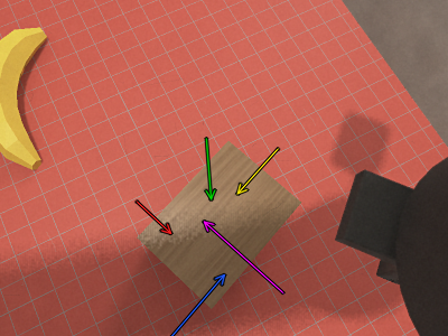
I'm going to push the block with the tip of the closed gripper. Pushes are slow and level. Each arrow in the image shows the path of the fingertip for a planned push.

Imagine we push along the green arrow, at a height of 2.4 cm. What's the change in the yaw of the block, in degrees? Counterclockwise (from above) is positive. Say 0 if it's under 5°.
-10
